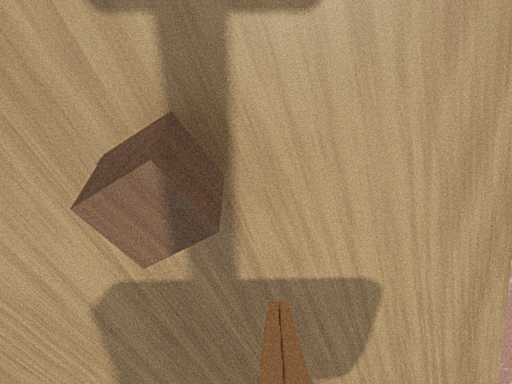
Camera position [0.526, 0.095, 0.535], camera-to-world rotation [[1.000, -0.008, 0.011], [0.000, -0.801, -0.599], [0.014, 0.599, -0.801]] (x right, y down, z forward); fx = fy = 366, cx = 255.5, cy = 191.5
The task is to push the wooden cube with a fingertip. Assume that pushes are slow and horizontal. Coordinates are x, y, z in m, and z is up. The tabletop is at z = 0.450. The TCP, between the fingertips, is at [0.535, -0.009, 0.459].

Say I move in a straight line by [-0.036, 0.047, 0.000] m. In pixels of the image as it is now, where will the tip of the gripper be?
[146, 193]

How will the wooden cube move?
It slides, and turns clockwise by about 35° (seen from above).

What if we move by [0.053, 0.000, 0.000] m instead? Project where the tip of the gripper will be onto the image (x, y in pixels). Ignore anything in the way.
[435, 302]

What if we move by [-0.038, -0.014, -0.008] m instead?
[174, 311]
